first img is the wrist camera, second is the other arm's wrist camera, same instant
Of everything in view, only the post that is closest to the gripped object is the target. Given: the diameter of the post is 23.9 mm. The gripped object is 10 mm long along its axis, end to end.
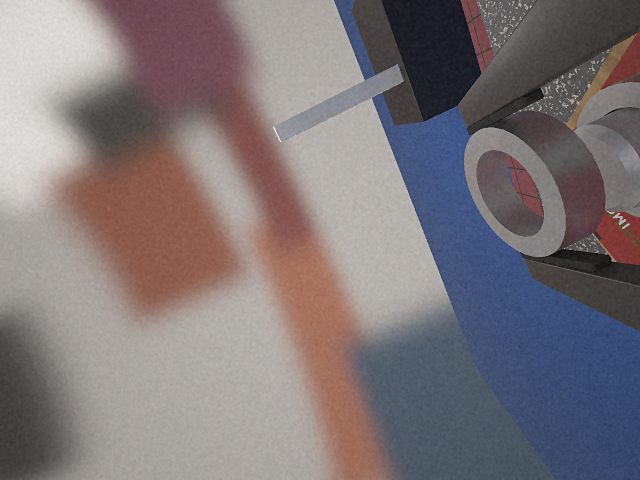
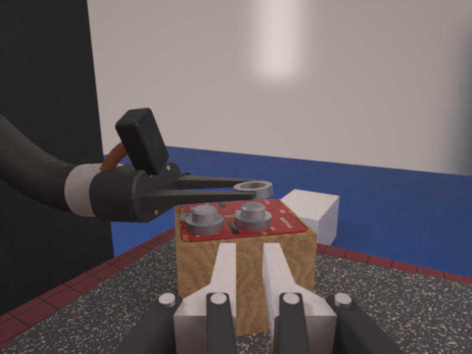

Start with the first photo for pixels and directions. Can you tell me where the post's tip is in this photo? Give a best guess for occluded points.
(591, 172)
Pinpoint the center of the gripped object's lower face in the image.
(539, 178)
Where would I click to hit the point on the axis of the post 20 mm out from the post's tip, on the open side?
(516, 206)
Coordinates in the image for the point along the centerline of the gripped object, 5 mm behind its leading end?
(522, 186)
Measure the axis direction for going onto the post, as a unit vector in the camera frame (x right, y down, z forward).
[0.91, -0.41, -0.11]
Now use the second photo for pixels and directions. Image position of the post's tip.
(253, 205)
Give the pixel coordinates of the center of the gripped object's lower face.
(253, 195)
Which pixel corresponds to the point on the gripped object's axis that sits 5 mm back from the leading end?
(253, 190)
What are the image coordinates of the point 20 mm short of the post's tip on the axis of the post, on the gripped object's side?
(253, 185)
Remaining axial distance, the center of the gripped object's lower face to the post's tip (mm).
11 mm
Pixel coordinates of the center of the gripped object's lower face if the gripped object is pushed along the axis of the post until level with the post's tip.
(253, 206)
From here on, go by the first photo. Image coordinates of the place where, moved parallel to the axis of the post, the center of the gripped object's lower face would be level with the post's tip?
(582, 159)
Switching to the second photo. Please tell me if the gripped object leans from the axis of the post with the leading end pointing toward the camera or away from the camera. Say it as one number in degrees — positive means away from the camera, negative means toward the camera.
-2.2
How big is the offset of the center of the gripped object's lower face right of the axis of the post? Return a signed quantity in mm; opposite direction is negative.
0
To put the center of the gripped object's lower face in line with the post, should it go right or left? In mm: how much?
0 mm
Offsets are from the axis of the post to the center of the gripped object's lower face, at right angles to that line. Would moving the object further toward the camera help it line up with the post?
No
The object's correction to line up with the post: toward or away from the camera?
Away
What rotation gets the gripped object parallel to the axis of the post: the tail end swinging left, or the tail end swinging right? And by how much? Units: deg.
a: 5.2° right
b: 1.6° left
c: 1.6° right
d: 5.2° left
a
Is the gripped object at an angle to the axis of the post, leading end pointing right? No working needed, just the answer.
yes
